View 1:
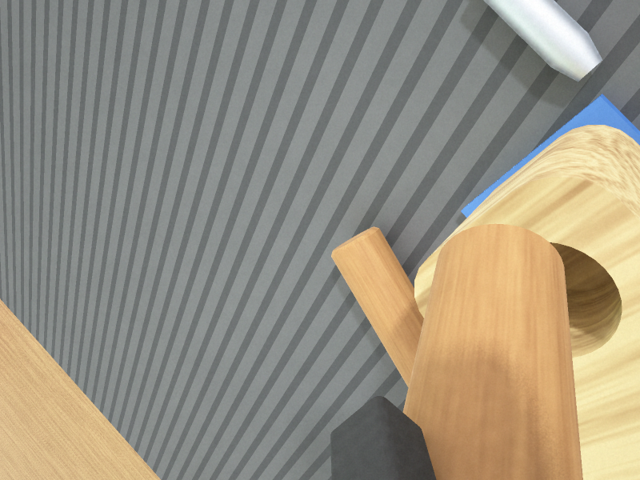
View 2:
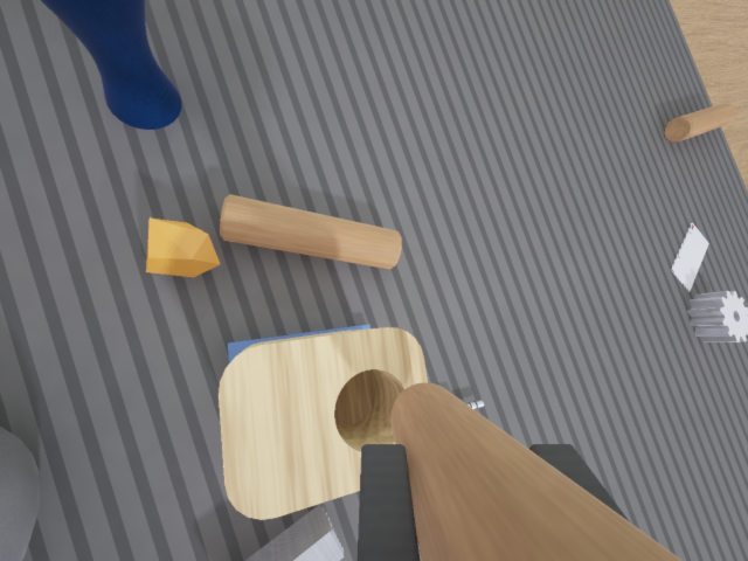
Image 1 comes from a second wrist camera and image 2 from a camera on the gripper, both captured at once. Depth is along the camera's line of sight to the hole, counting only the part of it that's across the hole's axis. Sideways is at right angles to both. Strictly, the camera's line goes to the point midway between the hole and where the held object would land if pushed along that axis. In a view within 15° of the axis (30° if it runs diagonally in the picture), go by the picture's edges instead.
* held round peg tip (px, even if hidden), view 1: (497, 267)
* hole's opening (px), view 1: (545, 302)
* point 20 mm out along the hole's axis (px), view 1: (521, 362)
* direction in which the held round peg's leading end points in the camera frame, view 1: [0.33, -0.60, 0.73]
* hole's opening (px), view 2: (373, 410)
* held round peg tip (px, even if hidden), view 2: (425, 418)
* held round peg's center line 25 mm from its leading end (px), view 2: (446, 450)
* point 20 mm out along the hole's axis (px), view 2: (401, 428)
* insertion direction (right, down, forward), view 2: [-0.33, 0.16, 0.93]
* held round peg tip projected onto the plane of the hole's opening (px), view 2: (409, 410)
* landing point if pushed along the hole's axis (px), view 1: (511, 245)
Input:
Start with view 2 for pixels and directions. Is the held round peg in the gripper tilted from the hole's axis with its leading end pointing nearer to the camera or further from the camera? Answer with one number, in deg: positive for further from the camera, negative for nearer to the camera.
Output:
+17
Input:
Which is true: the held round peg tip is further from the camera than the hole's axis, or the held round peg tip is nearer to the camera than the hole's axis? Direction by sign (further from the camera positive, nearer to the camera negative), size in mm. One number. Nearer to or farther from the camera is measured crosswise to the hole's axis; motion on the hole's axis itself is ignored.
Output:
+11
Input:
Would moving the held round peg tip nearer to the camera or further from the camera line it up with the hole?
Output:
nearer
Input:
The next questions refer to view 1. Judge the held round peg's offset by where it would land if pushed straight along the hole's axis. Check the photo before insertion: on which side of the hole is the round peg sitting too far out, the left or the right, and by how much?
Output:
The left, 9 mm
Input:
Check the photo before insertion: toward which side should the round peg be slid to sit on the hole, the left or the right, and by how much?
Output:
The right, 9 mm
